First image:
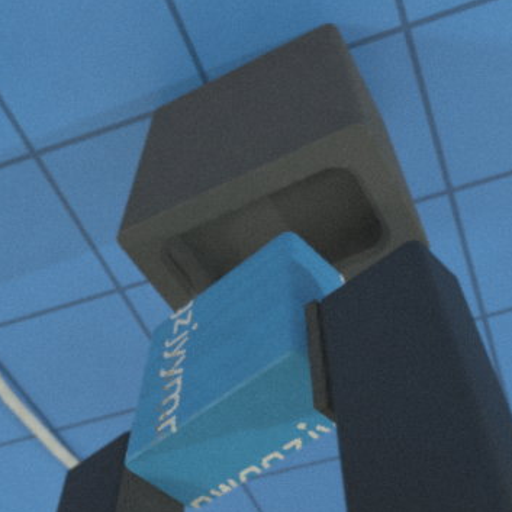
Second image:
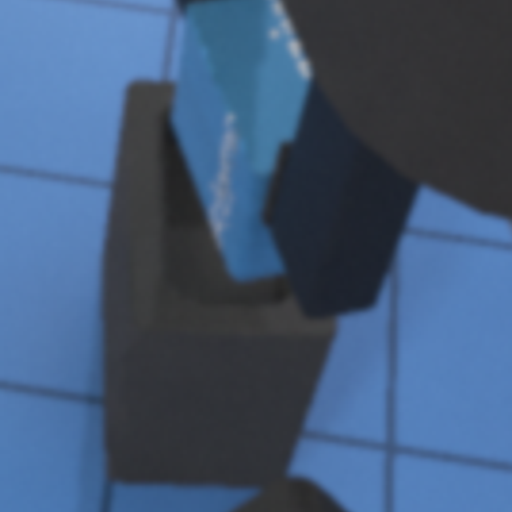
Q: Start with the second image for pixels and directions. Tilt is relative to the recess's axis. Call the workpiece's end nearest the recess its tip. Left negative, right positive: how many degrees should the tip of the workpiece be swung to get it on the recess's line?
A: -1.7°
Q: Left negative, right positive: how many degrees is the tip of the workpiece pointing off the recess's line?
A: 1.7°
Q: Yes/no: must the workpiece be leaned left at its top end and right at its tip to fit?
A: no
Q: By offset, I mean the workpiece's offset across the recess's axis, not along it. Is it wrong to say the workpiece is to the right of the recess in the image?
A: No
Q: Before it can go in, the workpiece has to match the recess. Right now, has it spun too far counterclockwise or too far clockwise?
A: counterclockwise
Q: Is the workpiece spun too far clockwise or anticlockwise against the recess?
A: anticlockwise
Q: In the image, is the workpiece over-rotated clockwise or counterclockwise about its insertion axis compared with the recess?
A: counterclockwise
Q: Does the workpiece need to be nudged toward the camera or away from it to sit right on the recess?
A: Away from it
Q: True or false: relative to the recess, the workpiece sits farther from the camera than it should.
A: False
